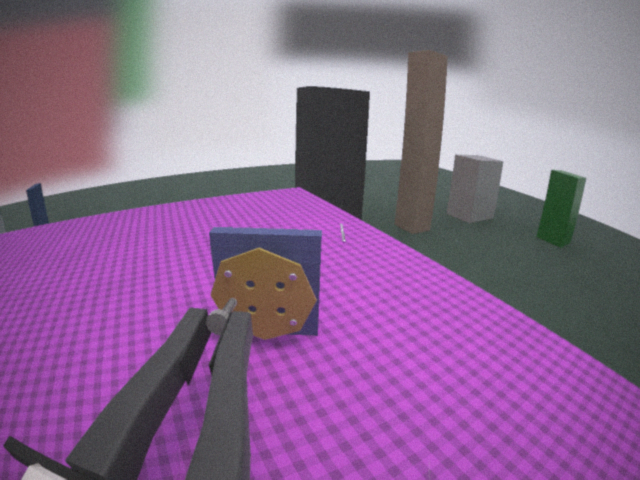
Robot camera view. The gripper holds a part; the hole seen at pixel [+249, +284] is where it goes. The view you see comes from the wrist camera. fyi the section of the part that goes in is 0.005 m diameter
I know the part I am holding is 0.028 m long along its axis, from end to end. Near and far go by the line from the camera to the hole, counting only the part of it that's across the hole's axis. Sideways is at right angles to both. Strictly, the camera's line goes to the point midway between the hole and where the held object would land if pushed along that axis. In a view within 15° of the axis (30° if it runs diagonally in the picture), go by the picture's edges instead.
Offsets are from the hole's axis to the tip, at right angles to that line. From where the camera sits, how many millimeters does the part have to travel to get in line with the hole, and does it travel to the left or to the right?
5.3 mm, to the right

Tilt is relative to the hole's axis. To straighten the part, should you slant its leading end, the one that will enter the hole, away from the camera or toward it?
toward

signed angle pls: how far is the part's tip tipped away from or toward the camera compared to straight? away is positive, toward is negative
+10.1°

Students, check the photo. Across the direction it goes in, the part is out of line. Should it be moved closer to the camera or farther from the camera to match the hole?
Closer

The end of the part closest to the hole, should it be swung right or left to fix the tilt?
It should be swung left.

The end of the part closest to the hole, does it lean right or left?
It leans right.
